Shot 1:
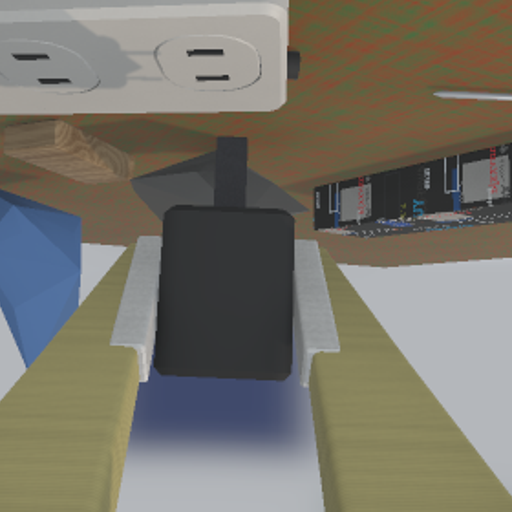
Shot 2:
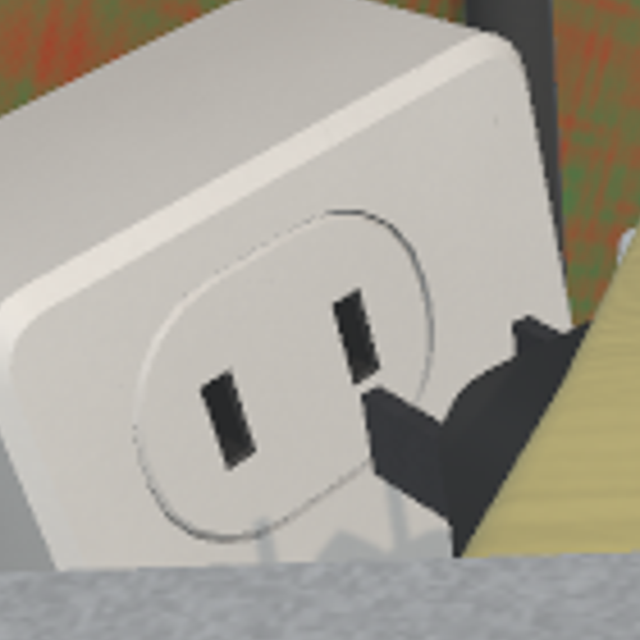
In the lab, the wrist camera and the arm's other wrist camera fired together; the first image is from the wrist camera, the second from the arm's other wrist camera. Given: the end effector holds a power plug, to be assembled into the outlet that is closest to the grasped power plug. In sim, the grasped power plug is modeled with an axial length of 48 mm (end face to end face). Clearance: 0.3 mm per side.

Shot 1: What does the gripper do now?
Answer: Swing the power plug's rear end 5 degrees away from the camera, pivoting on its tip. Twist it 6 degrees counterclockwise, as seen from its rear end. Move the power plug 5.4 mm left. Then guide it straight in.
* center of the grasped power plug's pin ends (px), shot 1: (232, 149)
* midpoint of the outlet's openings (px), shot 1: (209, 66)
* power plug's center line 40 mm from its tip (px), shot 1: (224, 337)
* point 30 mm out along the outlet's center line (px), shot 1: (205, 201)
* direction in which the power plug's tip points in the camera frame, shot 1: [0.04, -0.98, 0.19]
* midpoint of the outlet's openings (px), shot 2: (294, 378)
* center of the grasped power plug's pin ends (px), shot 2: (449, 391)
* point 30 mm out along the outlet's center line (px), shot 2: (580, 510)
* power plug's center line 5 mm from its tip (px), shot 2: (494, 417)
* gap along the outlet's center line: 18.6 mm
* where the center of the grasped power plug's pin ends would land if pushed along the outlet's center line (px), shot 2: (277, 316)
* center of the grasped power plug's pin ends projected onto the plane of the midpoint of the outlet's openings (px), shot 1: (234, 65)
